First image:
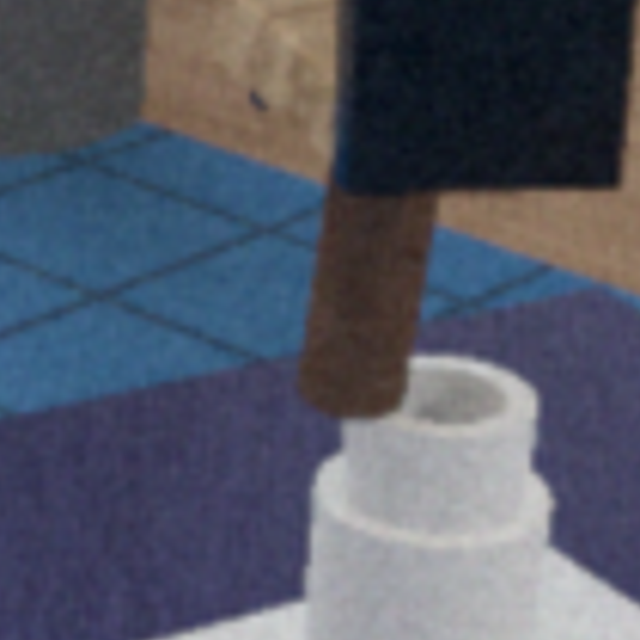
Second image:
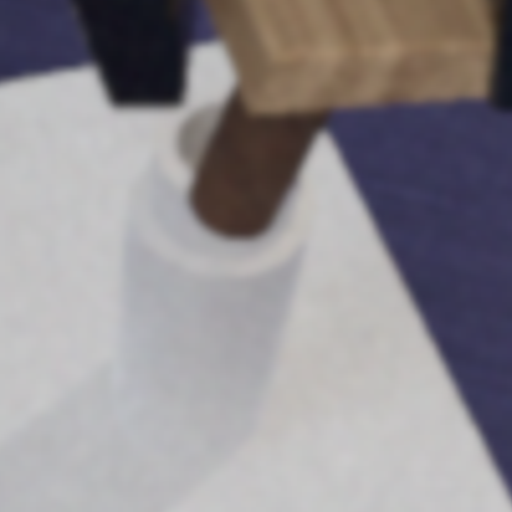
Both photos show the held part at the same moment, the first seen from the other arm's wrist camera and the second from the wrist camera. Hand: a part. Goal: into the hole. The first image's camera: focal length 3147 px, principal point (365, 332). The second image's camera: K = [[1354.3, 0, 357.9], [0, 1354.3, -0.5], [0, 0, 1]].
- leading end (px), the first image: (351, 389)
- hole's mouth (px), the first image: (442, 395)
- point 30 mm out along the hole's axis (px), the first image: (476, 31)
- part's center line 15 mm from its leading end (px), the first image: (377, 225)
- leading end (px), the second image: (232, 201)
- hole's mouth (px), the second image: (231, 143)
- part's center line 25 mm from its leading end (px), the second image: (321, 17)
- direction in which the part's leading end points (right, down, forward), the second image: [-0.34, 0.69, 0.64]
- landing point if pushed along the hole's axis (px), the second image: (231, 207)
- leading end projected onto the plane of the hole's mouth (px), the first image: (350, 400)

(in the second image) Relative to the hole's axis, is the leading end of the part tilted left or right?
left

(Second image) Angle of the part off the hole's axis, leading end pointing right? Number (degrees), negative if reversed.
-10

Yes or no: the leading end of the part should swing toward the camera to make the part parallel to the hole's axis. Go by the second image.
no

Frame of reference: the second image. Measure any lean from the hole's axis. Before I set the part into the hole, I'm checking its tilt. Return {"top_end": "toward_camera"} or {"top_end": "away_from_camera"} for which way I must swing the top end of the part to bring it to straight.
{"top_end": "toward_camera"}

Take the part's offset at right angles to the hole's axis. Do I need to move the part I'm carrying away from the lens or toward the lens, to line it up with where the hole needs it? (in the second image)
I need to move it away from the lens.

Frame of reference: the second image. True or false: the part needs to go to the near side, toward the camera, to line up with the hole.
False

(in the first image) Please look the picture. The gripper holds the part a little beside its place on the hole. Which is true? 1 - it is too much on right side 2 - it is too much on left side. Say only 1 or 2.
2

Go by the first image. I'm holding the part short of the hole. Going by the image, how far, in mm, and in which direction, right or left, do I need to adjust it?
7.2 mm, right
